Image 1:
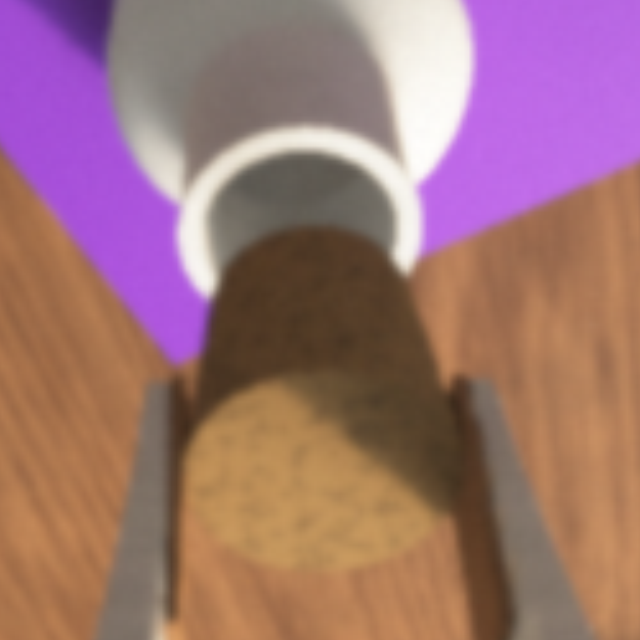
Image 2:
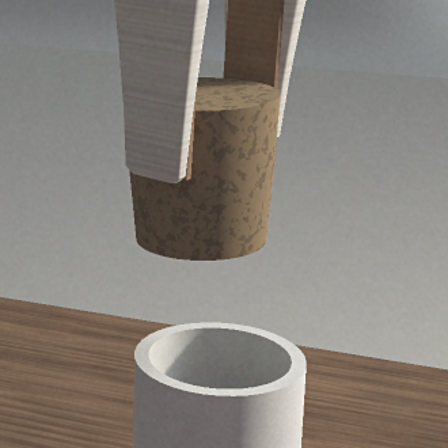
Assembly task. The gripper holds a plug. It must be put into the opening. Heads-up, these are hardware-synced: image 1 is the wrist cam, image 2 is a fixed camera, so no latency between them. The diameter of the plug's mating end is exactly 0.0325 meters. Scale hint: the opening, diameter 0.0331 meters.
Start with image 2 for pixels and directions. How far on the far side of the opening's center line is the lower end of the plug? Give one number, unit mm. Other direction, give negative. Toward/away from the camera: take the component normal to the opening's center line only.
3.2
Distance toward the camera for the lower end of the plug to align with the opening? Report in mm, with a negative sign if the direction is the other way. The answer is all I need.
3.2
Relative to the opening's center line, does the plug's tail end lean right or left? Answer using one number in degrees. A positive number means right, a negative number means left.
-2
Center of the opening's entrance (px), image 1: (299, 236)
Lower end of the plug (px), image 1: (310, 312)
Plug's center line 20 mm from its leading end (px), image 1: (317, 403)
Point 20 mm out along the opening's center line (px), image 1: (305, 312)
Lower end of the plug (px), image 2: (200, 238)
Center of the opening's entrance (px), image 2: (219, 356)
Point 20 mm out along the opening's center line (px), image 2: (223, 276)
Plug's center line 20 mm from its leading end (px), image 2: (201, 154)
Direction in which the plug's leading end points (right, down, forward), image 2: [0.03, 0.96, 0.27]
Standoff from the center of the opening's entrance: 27.8 mm
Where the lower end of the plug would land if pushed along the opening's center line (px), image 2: (196, 349)
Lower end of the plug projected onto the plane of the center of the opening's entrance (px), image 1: (301, 204)
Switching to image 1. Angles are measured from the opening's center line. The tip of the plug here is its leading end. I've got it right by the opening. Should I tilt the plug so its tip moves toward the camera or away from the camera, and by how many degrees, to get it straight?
Tip toward the camera, 2°
